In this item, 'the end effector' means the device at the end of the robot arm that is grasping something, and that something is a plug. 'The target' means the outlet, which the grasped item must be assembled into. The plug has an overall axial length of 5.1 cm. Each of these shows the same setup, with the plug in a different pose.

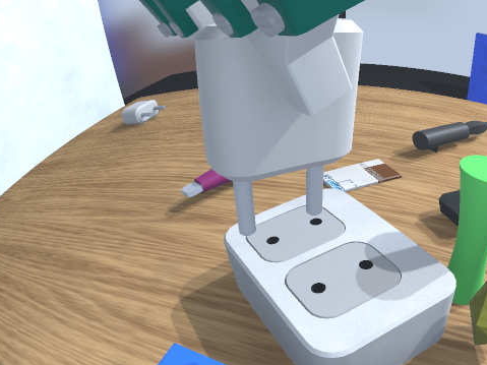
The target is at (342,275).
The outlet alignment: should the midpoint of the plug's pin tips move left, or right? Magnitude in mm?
right, 15.9 mm
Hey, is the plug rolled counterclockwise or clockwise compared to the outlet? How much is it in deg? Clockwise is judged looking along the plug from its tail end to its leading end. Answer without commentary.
clockwise, 3 degrees
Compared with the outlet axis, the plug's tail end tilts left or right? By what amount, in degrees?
right, 6 degrees
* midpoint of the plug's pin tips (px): (281,221)

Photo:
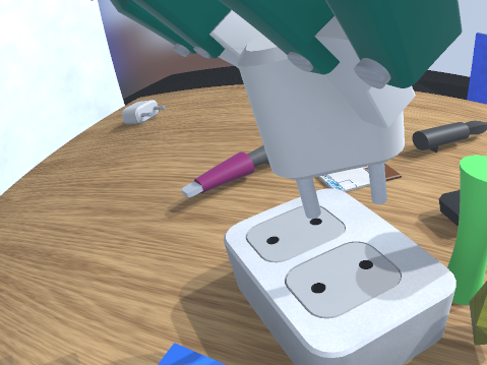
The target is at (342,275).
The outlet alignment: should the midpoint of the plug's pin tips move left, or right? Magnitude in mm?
left, 2.0 mm
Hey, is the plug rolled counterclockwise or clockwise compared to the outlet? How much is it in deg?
clockwise, 25 degrees
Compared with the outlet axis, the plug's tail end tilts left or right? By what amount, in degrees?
left, 6 degrees
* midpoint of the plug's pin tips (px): (346,207)
